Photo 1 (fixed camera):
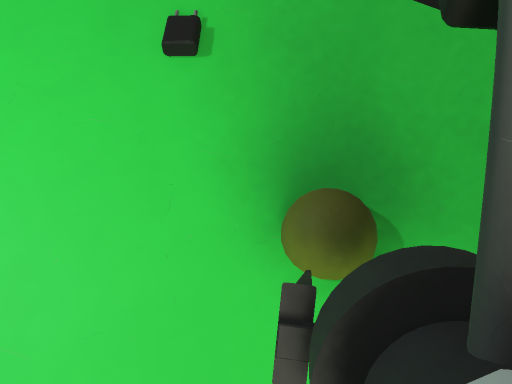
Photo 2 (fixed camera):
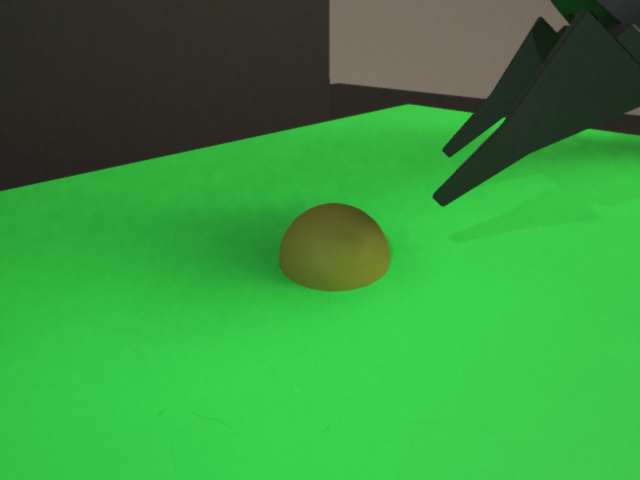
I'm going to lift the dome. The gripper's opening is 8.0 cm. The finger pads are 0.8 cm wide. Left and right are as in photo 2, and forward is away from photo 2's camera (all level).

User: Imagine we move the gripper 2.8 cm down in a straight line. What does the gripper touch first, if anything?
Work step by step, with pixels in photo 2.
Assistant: Path of the gripper's tip: (441, 173) to (435, 219)
Height above the table: 4.9 cm to 2.1 cm
Nothing is in the way.
Answer: Nothing
